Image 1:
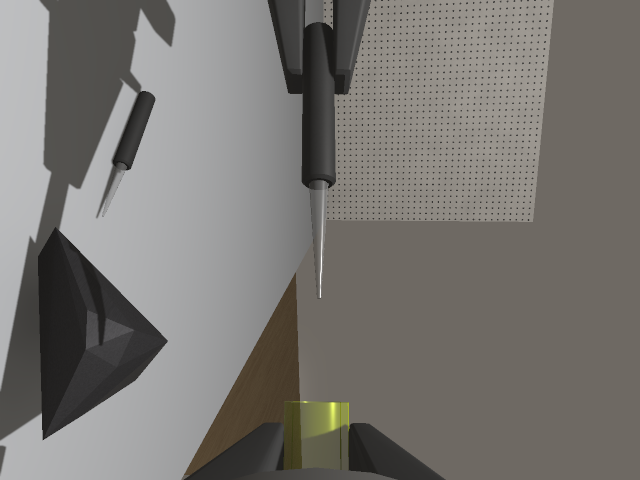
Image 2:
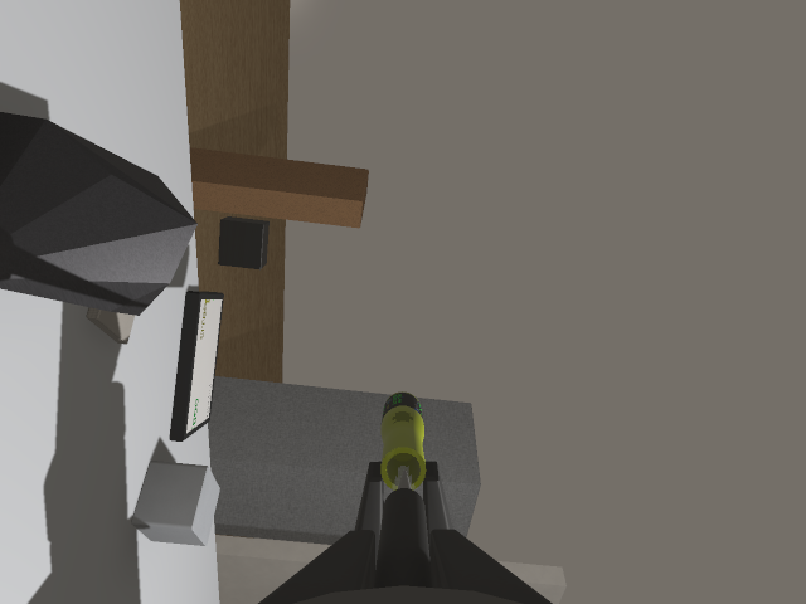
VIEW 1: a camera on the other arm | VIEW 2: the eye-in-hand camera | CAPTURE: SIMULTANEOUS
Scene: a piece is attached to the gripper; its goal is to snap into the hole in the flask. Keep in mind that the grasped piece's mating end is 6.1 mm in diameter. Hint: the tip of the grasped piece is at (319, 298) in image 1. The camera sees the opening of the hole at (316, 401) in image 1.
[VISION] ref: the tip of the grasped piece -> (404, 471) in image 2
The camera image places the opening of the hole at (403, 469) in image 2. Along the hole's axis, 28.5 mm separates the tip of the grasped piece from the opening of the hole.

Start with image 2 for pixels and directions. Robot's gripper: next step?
Shift the piece 7.1 mm toward the bottom of the picture. Then push it straight in.

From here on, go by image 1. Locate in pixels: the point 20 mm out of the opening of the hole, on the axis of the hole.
(317, 324)

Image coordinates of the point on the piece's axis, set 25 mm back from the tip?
(318, 218)

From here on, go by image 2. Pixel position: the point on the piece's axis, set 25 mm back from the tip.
(404, 495)

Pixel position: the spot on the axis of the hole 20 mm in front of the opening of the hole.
(403, 486)

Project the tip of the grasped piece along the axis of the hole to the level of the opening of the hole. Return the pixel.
(404, 450)

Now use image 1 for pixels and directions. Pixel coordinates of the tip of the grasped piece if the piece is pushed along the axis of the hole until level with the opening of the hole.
(318, 401)
